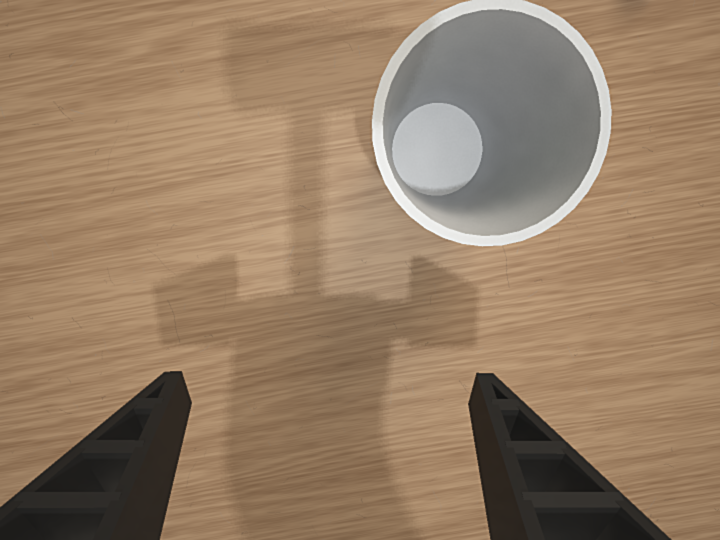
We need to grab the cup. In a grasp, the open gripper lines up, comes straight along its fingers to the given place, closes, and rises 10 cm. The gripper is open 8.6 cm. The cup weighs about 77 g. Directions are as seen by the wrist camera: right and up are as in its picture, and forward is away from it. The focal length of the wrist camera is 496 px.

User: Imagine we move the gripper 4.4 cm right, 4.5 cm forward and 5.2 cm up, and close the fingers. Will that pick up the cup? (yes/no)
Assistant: no

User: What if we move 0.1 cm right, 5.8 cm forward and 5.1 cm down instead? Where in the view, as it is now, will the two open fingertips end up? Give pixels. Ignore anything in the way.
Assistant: [238, 477] and [443, 477]

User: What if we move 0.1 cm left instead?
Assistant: [185, 387] and [470, 388]
